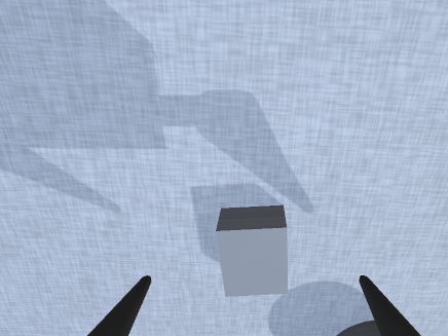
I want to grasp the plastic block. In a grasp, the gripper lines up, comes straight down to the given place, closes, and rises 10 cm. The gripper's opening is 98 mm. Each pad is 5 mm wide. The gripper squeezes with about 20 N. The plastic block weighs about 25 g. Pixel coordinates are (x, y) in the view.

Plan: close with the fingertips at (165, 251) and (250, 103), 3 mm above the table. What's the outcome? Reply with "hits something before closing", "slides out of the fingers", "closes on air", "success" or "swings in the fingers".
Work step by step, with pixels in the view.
Way in: clear.
Between the pads: nothing. They close 12 mm to the side of it.
Answer: closes on air
